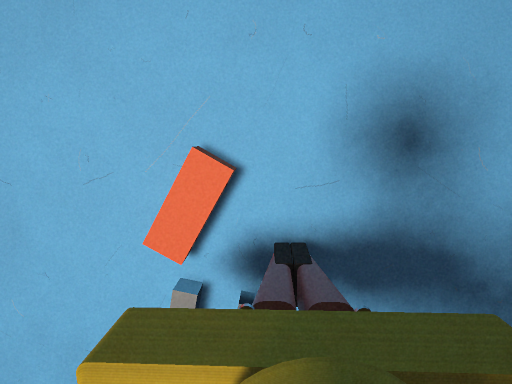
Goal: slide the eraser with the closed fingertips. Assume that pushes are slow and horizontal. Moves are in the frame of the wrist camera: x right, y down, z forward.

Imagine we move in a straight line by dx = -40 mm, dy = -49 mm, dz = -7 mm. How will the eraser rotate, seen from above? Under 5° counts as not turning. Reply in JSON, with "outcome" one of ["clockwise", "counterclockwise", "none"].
{"outcome": "counterclockwise"}

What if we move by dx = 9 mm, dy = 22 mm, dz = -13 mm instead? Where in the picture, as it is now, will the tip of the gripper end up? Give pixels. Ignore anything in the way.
(312, 315)
